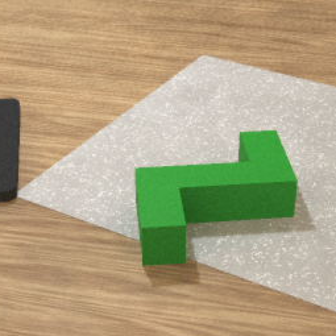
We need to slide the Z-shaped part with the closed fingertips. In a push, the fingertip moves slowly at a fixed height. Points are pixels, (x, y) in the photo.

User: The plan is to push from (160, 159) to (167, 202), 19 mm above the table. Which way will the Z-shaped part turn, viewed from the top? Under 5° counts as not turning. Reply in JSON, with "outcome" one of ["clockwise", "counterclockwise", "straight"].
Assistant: {"outcome": "counterclockwise"}

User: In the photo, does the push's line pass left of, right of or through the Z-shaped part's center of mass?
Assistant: Left of it

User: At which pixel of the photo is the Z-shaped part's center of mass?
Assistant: (214, 192)
